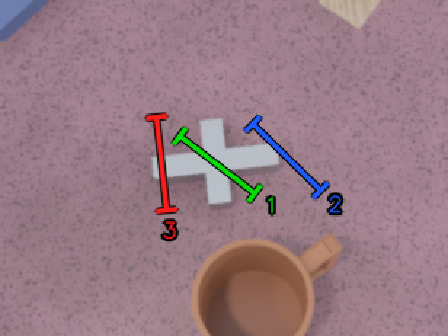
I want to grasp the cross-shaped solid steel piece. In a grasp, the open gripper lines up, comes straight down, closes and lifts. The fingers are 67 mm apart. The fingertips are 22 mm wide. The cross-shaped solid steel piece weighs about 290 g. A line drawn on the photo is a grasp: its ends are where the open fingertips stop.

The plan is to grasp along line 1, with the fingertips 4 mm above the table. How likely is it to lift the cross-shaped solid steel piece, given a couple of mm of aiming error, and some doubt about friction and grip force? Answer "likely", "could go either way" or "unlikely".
likely
